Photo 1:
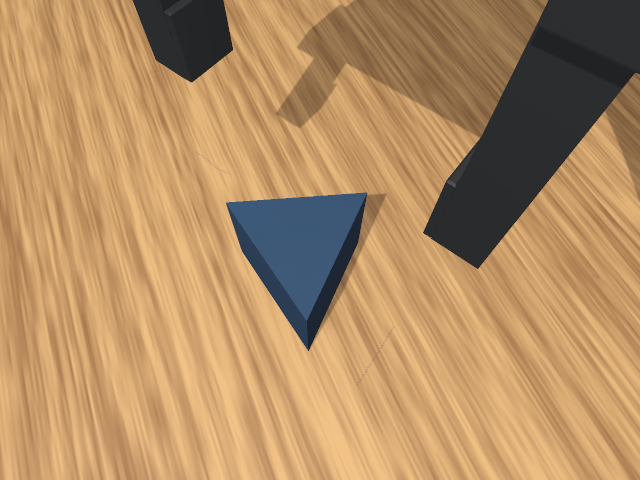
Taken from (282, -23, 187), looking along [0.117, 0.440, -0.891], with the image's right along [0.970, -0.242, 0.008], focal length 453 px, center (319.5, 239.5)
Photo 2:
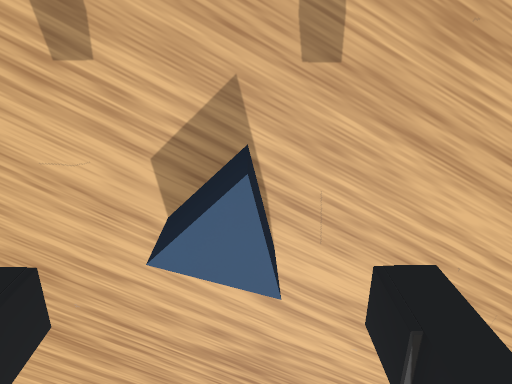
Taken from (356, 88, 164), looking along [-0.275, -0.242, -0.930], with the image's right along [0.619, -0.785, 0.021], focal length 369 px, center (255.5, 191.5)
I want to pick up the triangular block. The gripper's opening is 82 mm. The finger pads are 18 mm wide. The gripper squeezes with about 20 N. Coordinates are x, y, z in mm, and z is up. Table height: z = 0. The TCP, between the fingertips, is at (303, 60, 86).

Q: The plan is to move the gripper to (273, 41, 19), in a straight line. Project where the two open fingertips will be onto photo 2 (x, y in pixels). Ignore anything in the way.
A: (128, 270) and (307, 269)

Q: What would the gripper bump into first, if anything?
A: Nothing
